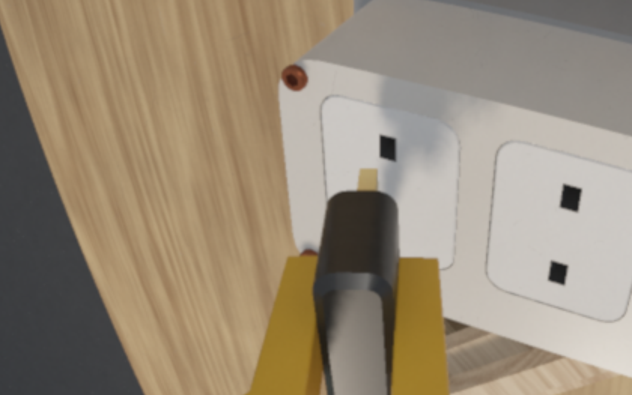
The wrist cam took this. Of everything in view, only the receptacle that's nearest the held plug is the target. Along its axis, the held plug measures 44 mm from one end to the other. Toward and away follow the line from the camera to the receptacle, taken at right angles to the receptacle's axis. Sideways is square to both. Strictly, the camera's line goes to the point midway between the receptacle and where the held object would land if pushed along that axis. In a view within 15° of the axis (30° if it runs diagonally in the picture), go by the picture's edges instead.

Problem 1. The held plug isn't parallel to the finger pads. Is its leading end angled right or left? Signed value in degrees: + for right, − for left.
0
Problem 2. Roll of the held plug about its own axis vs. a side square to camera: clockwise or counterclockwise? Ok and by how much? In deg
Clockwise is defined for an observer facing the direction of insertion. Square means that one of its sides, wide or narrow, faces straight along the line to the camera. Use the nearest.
Counterclockwise, 7 degrees
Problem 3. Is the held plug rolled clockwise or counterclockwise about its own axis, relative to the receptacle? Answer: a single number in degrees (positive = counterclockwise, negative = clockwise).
1
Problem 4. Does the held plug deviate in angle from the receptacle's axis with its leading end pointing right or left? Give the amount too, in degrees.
Left, 20 degrees
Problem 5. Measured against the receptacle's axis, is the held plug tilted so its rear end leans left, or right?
Right
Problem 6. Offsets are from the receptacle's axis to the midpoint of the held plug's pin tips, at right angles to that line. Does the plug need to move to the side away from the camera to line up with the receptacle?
No
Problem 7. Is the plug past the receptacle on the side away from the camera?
Yes
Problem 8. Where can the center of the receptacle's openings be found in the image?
[388, 186]
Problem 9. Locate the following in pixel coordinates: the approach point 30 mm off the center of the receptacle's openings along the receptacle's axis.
[326, 262]
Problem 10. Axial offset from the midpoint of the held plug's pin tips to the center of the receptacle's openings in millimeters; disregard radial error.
8.7 mm
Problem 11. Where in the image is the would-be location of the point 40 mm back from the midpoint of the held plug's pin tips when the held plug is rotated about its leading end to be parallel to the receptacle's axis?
[281, 329]
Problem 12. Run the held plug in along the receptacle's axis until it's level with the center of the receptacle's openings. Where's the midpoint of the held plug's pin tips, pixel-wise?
[388, 195]
